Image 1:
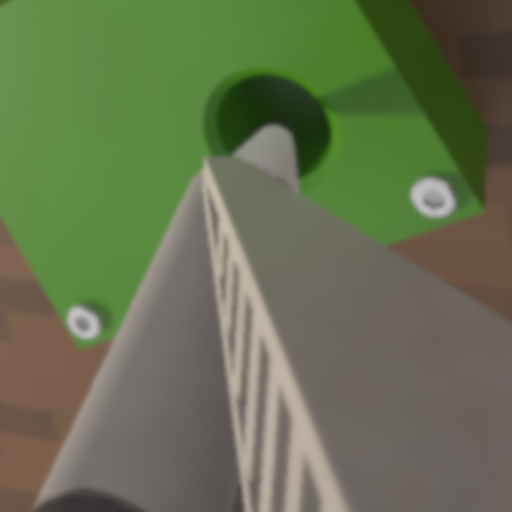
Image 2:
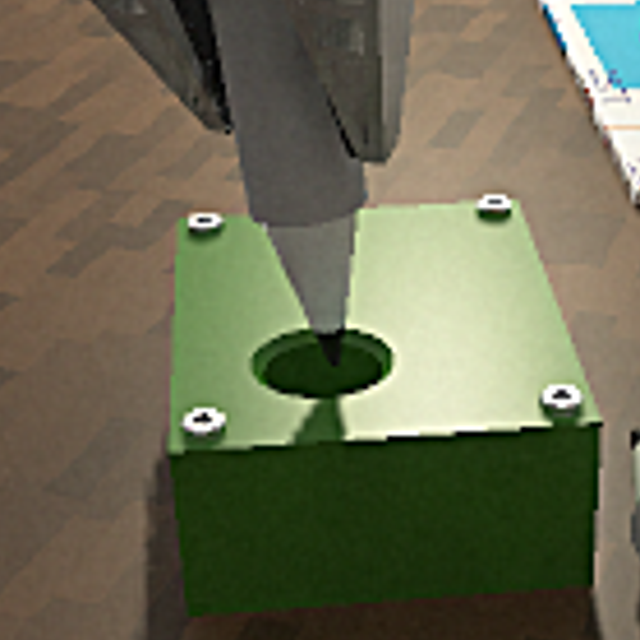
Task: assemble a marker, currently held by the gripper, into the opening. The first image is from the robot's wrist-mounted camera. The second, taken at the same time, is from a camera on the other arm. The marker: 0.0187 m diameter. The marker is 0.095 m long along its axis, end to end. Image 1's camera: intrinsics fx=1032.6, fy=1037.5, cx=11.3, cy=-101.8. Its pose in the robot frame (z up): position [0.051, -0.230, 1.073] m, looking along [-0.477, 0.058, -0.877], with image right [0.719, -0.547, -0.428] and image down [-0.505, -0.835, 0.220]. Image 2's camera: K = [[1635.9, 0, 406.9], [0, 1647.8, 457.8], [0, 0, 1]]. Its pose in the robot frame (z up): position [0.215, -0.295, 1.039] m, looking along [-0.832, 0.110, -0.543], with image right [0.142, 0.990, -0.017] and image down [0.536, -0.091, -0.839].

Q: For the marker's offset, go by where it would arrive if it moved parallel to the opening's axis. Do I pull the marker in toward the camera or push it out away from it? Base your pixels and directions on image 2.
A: Push it out away from the camera, 4.4 mm.
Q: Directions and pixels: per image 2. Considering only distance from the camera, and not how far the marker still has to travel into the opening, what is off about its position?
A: It is too close to the camera
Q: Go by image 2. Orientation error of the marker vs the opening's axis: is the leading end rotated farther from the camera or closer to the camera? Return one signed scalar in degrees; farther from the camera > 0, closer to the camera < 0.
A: -4
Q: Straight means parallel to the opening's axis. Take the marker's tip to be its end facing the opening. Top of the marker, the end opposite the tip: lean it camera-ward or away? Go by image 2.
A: Camera-ward
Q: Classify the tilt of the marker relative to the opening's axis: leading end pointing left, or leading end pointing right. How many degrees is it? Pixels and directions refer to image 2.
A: right, 6 deg
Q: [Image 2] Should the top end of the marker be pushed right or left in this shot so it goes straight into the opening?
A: Right.
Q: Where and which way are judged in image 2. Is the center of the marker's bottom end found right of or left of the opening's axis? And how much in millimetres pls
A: right, 2.1 mm
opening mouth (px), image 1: (270, 133)
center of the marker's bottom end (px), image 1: (284, 118)
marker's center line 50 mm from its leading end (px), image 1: (206, 320)
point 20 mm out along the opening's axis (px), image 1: (243, 186)
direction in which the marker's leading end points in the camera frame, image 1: [0.42, -0.34, 0.84]
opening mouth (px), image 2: (322, 361)
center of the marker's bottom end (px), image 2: (335, 363)
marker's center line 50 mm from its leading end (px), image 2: (284, 61)
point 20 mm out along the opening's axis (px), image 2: (317, 251)
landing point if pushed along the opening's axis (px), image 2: (335, 374)
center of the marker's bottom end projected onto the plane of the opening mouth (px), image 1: (286, 114)
